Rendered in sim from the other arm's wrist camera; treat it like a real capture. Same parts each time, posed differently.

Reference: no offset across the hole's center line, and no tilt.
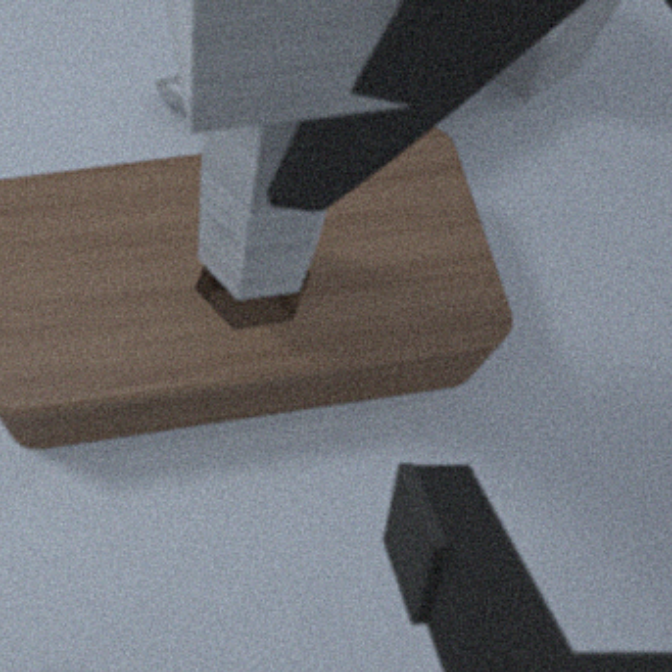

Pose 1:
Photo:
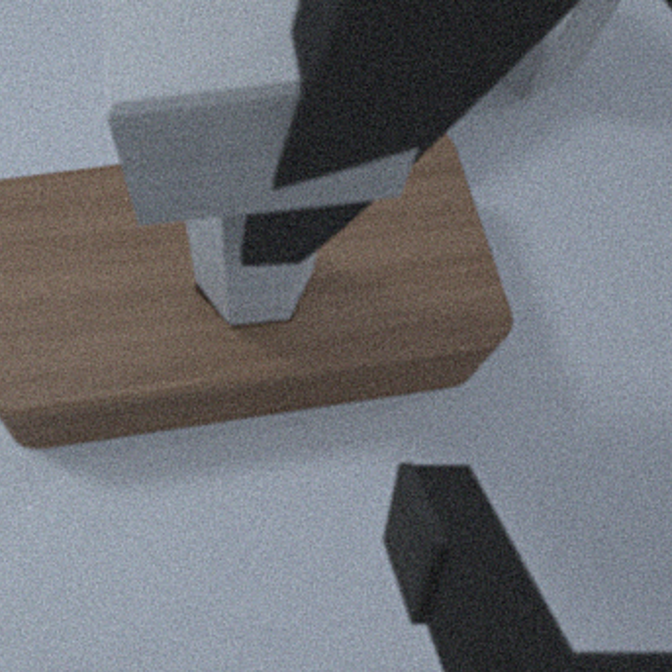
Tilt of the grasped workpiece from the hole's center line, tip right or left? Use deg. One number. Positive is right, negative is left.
4
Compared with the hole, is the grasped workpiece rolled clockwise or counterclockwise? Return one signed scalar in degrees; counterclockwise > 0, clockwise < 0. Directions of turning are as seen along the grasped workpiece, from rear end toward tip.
-6
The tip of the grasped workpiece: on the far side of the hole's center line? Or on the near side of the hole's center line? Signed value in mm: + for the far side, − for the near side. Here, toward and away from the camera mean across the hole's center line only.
-2
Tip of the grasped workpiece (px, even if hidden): [254, 275]
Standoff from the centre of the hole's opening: 5 mm

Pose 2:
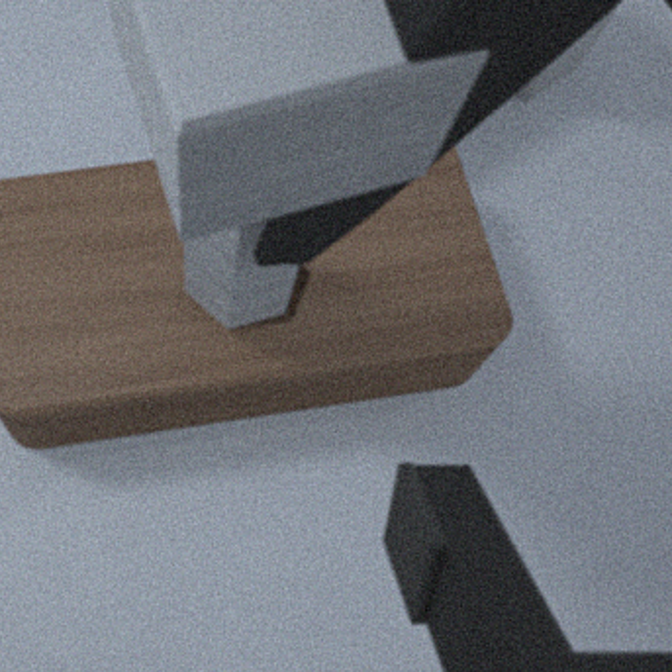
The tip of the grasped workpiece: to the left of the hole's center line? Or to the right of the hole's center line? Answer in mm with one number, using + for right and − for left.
-3
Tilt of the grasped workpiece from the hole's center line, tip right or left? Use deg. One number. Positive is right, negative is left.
0
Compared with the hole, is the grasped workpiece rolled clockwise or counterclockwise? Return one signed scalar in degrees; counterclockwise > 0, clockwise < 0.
7
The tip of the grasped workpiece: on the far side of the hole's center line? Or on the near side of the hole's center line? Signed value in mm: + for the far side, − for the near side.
-2
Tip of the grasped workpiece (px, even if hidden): [241, 277]
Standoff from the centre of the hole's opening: 3 mm

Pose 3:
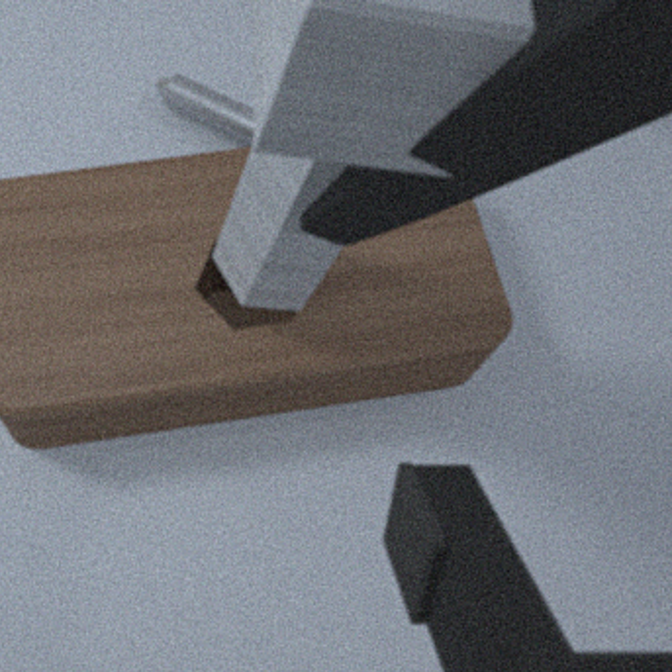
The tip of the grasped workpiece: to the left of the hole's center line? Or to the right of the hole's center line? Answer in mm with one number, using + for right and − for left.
3
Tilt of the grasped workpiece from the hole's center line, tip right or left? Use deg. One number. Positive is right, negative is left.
-9
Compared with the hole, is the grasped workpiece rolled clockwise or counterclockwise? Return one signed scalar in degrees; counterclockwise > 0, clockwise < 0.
-10
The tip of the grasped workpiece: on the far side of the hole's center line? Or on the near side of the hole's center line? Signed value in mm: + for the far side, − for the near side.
1
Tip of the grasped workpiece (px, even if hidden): [269, 263]
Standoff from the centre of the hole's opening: 6 mm

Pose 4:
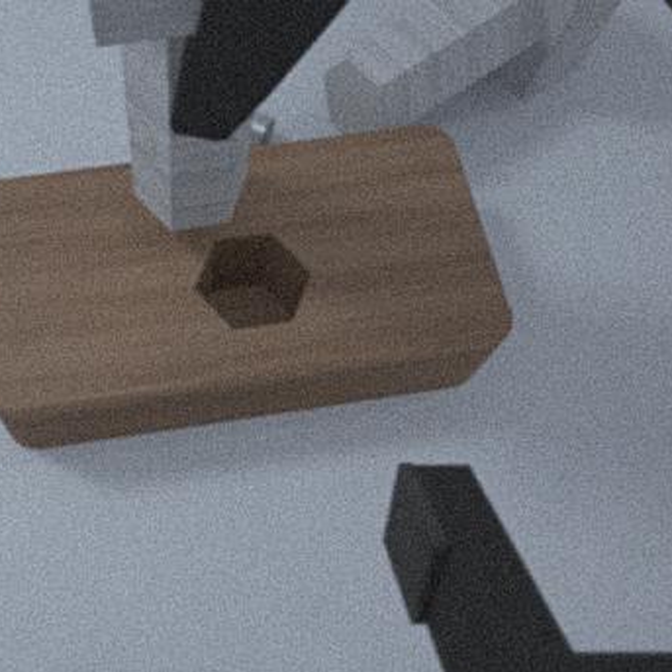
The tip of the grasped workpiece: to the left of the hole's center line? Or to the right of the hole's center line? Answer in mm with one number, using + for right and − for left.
-17
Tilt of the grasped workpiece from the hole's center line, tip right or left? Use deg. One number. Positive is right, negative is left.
0
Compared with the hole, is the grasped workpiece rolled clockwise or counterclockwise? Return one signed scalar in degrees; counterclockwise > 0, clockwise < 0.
1
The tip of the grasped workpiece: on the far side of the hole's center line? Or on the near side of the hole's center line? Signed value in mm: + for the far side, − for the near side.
20
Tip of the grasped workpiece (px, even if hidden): [190, 188]
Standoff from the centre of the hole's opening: 6 mm

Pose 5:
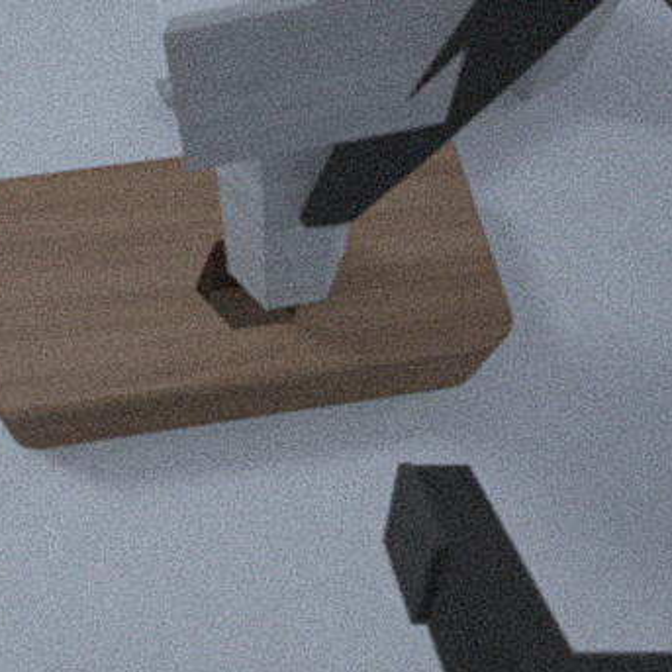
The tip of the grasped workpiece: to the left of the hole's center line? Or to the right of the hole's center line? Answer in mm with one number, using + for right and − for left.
7
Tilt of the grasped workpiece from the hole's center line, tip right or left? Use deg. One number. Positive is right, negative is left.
7
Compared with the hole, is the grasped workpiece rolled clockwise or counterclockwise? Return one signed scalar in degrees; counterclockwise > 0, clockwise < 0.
-2
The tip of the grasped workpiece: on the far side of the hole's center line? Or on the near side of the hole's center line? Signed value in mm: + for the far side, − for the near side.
3
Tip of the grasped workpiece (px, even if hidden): [286, 262]
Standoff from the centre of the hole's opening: 5 mm

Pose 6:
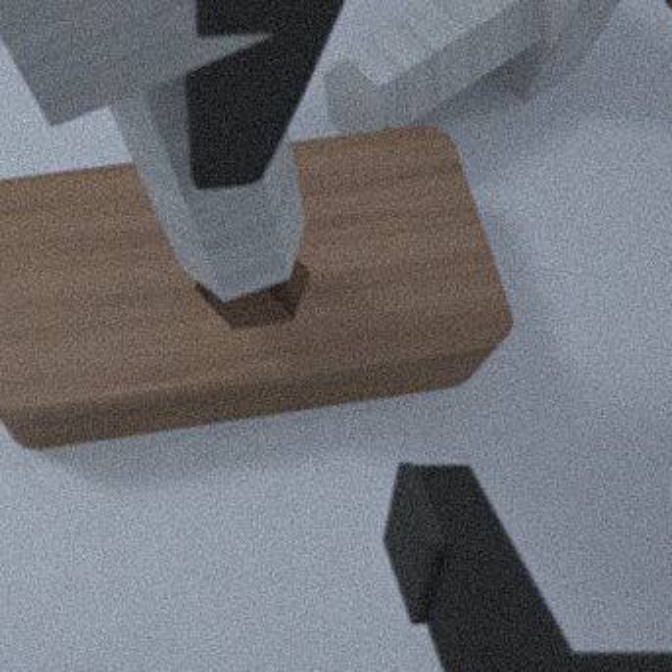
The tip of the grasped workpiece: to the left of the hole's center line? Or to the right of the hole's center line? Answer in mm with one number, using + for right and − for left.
-3
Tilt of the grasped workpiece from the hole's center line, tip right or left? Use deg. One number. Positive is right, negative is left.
16
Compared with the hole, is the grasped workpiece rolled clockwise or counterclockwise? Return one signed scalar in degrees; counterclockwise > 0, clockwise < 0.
4
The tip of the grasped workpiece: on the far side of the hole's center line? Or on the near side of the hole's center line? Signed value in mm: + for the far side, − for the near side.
-5
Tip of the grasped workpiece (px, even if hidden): [243, 248]
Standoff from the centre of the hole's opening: 20 mm

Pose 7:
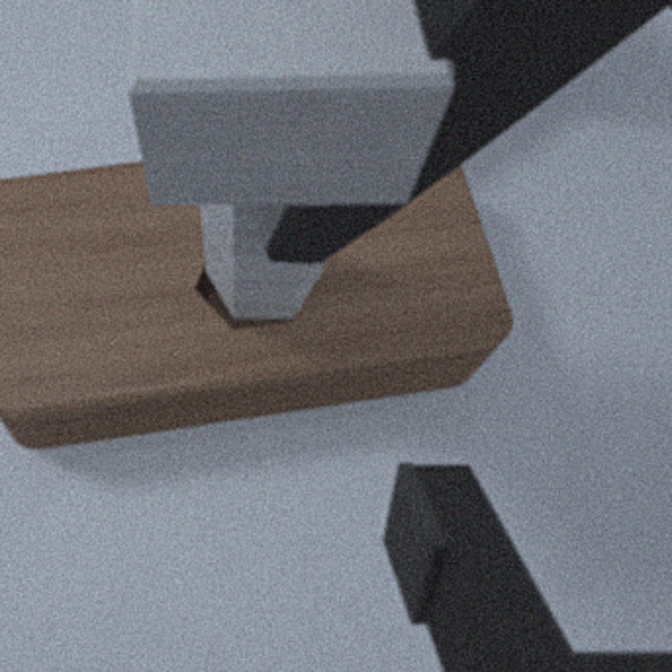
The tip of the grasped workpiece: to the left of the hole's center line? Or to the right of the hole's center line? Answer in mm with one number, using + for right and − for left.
2
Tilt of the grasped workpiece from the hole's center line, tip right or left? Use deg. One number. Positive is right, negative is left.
3
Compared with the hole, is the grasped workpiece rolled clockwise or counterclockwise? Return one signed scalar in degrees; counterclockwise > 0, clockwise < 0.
-11
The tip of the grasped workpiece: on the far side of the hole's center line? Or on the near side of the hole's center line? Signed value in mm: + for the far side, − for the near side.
1
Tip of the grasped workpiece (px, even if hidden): [263, 272]
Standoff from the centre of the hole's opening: 3 mm
